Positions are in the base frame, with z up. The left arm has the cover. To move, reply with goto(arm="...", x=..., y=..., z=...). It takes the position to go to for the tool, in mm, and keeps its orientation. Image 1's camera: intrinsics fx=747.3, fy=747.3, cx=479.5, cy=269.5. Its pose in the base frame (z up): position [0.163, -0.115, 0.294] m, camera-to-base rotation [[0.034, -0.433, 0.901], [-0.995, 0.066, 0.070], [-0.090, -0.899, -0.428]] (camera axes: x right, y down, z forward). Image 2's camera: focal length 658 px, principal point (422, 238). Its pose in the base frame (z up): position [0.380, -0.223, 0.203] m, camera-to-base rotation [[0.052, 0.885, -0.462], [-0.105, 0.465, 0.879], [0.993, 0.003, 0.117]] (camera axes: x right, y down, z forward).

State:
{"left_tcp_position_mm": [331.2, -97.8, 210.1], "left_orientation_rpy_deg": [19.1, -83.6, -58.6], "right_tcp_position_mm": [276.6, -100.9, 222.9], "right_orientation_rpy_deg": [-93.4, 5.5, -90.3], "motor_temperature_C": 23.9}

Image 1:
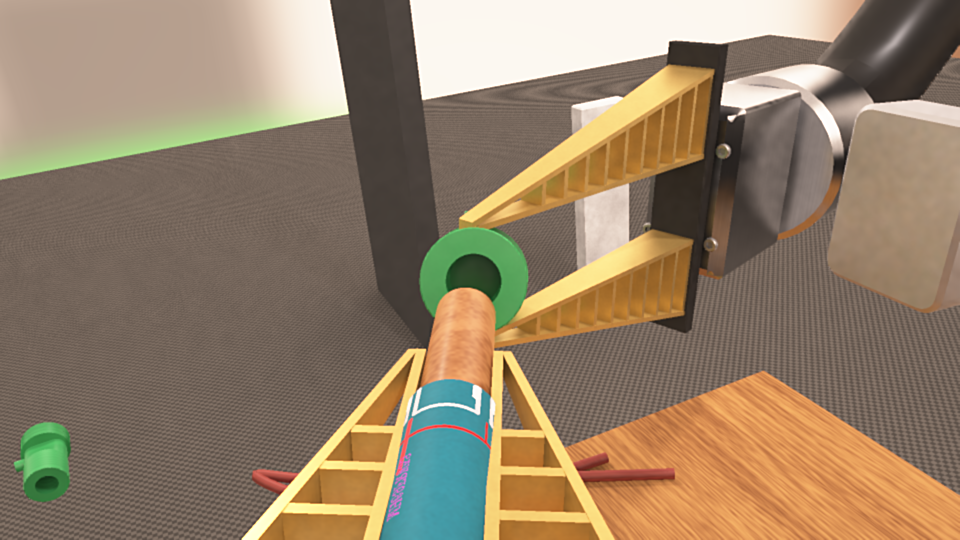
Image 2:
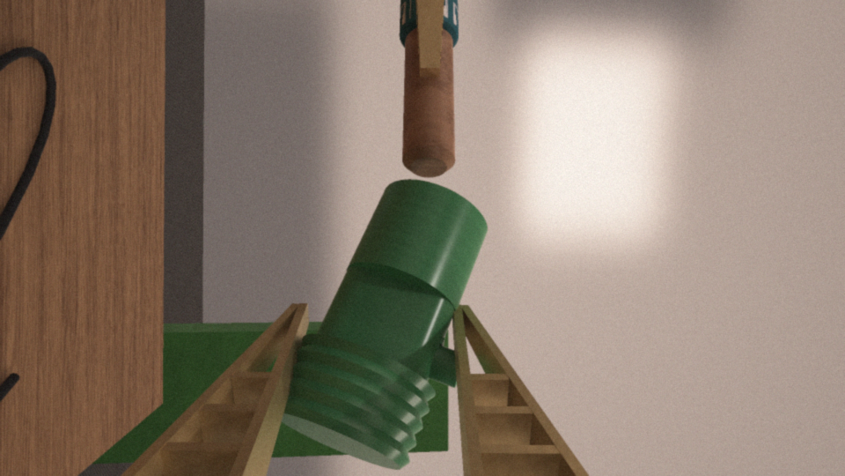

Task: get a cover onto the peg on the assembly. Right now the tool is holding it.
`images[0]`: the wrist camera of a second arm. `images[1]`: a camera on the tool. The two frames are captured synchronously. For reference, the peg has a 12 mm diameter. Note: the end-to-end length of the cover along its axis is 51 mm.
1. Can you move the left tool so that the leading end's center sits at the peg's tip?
goto(arm="left", x=319.1, y=-96.8, z=209.5)
